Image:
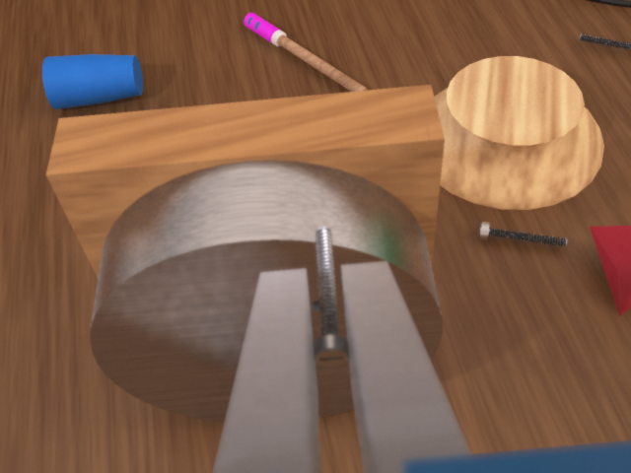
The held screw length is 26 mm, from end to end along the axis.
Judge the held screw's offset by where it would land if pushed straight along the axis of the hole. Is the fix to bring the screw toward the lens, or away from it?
Away from the lens, 26 mm.

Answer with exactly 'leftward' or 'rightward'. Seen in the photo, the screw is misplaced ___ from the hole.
rightward

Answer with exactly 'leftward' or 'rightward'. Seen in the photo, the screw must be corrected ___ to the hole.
leftward
